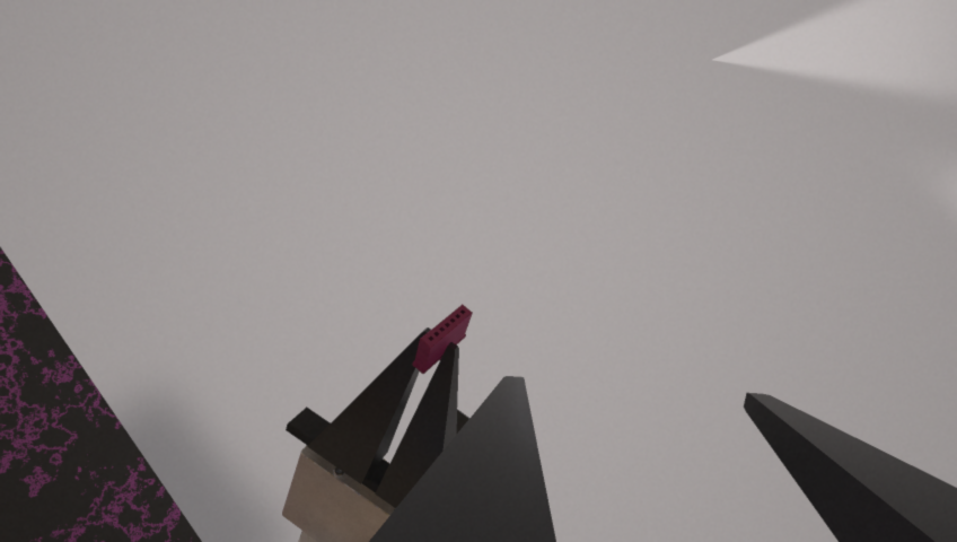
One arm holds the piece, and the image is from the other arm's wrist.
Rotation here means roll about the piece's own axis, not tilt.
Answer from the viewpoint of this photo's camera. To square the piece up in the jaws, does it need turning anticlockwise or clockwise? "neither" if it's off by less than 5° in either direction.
Anticlockwise
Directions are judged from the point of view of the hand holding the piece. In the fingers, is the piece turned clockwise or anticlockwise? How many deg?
Anticlockwise, 11°
